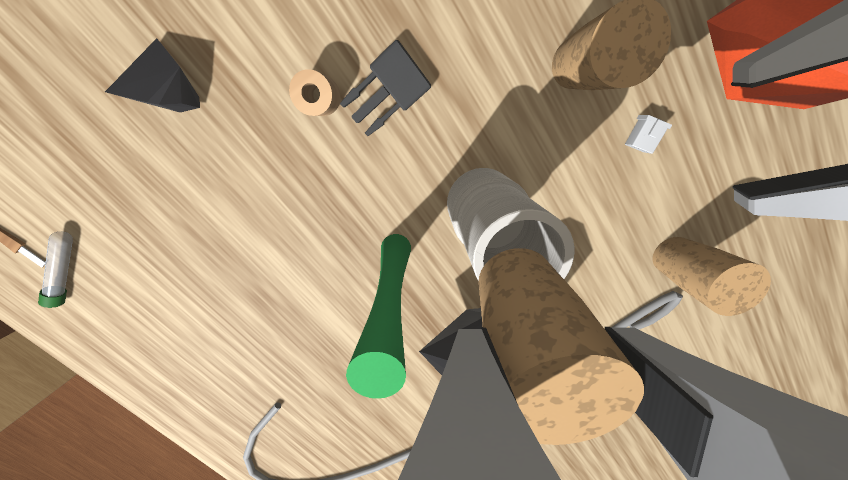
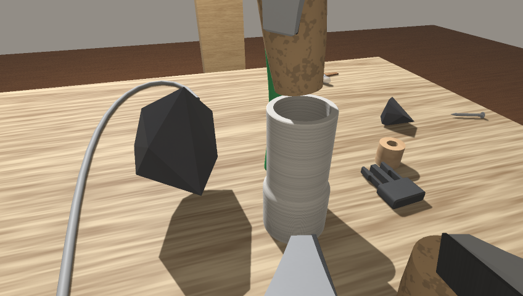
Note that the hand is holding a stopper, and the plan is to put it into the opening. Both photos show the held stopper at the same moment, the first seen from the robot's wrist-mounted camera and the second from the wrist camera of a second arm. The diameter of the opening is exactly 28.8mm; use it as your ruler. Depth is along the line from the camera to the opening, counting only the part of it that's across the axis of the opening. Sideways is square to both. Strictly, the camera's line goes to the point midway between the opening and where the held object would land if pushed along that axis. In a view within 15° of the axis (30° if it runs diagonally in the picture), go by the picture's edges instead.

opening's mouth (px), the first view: [523, 258]
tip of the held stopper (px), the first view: [514, 279]
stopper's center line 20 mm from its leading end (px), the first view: [532, 321]
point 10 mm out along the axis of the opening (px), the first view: [533, 271]
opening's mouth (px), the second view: [302, 107]
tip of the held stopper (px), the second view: [298, 87]
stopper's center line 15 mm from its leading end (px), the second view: [296, 56]
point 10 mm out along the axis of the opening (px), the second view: [303, 88]
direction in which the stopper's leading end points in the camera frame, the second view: [0.13, 0.84, 0.52]
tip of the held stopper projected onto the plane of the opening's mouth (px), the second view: [297, 102]
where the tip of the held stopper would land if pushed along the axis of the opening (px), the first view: [508, 268]
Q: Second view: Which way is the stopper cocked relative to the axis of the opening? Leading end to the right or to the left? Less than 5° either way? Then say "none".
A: right
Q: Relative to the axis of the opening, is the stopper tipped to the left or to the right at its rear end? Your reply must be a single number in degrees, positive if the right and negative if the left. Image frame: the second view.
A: -8
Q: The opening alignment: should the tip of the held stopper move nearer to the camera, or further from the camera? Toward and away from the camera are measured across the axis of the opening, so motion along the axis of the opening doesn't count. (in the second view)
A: nearer
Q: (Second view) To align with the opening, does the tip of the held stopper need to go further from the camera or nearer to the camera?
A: nearer
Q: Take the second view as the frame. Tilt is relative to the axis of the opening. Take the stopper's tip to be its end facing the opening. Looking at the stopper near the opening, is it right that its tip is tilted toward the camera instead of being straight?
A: Yes
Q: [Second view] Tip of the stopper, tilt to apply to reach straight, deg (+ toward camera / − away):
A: -2°
